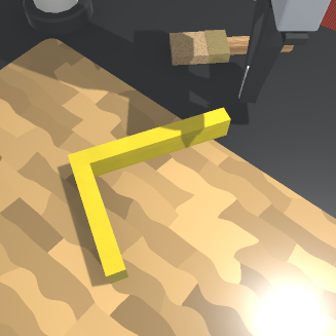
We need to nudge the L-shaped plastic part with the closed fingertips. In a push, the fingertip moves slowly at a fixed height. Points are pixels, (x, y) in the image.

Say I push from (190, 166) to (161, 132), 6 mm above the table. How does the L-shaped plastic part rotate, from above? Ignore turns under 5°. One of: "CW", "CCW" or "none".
CCW
